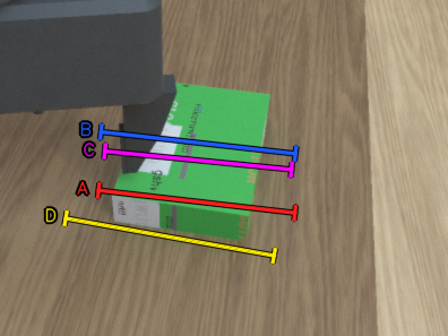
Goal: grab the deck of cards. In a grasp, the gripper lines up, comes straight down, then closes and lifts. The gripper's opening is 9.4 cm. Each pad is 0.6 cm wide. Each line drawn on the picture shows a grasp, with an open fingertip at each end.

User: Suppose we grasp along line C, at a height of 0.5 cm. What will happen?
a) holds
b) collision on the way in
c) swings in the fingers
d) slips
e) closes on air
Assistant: a
